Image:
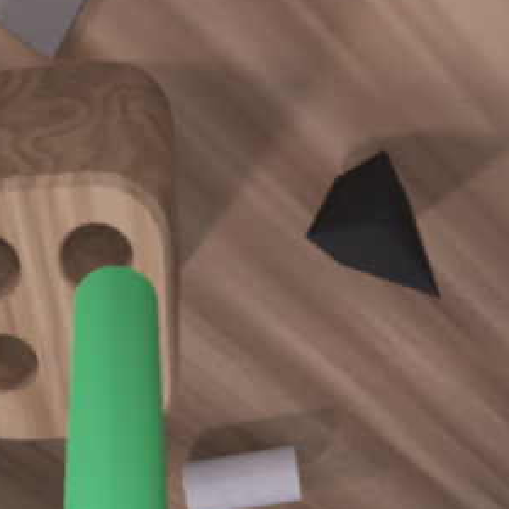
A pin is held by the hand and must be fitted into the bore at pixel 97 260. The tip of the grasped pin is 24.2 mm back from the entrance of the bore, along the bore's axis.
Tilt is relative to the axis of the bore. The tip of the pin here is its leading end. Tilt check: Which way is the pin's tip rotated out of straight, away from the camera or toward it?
The tip is rotated 3° toward the camera.
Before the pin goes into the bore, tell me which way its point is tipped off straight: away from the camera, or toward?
Toward
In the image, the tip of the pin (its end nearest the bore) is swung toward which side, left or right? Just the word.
left
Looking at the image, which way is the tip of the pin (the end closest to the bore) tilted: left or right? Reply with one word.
left
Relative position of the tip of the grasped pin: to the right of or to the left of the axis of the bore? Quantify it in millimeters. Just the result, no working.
right, 3.5 mm
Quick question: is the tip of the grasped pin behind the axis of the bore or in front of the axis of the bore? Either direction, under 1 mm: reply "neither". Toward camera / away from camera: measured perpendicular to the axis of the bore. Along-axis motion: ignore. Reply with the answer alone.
in front
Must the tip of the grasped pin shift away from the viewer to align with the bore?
yes
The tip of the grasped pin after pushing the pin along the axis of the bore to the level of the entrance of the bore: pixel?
(123, 221)
